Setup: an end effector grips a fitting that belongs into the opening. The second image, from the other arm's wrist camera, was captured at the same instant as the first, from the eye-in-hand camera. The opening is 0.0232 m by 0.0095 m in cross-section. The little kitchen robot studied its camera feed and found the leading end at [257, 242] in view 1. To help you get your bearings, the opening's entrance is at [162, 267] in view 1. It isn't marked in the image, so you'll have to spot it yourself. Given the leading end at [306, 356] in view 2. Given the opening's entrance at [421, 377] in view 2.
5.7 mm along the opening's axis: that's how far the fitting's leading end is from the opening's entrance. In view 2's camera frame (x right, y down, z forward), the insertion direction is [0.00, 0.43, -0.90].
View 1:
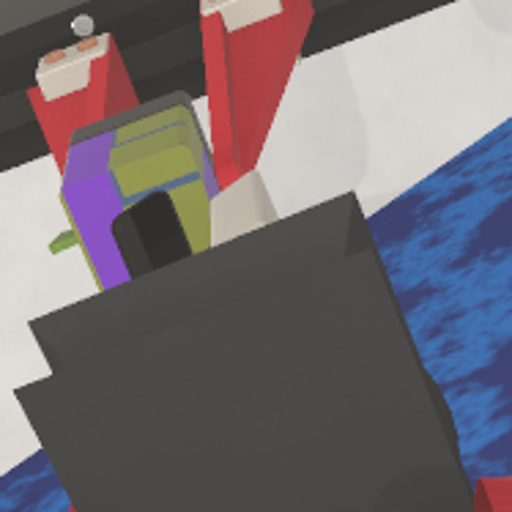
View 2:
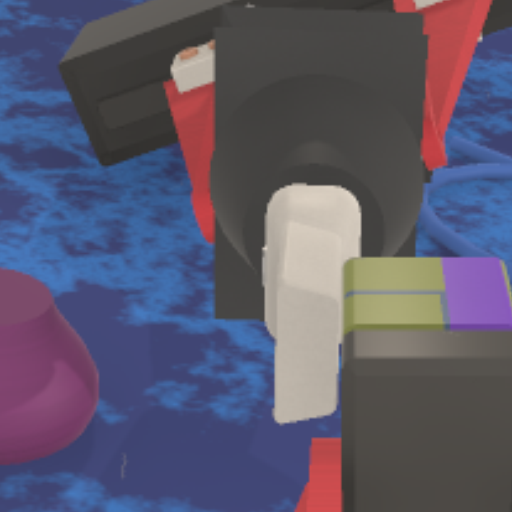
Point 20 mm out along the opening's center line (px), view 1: [161, 315]
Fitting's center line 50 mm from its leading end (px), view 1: [273, 375]
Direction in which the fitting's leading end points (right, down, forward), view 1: [-0.01, -0.46, 0.89]
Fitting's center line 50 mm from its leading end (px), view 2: [313, 233]
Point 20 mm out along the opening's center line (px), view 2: [415, 319]
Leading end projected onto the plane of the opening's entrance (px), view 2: [305, 373]
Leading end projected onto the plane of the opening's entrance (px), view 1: [256, 230]
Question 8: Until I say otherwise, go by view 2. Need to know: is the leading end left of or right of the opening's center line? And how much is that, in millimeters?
Left, 16.0 mm
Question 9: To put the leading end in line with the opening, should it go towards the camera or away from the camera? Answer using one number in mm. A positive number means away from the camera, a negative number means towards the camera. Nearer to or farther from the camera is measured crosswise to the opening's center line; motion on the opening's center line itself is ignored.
0.9
